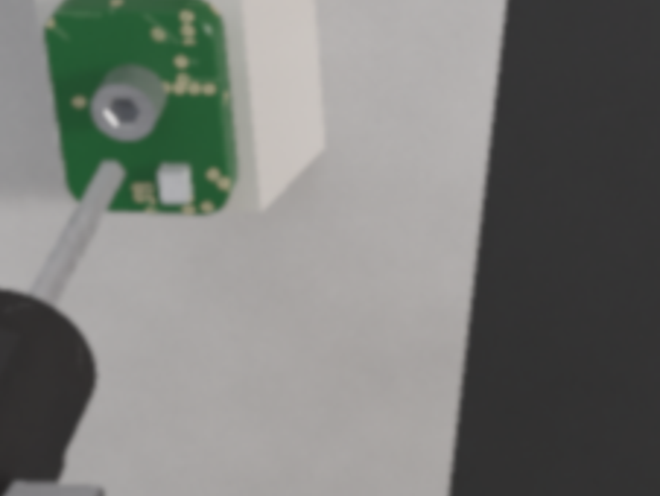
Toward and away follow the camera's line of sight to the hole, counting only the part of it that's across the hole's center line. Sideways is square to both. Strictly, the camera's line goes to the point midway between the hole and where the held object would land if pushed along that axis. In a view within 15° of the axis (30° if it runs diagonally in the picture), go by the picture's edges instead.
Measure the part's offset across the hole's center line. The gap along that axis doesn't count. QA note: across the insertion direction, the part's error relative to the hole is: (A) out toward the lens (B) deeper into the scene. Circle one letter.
B
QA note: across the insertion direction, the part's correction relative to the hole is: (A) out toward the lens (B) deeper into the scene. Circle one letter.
A
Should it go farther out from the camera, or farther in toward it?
Farther in toward the camera, 1.5 mm.
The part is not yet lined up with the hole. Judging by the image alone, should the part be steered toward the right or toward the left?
Toward the left
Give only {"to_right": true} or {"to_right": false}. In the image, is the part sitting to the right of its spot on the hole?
{"to_right": true}
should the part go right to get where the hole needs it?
no
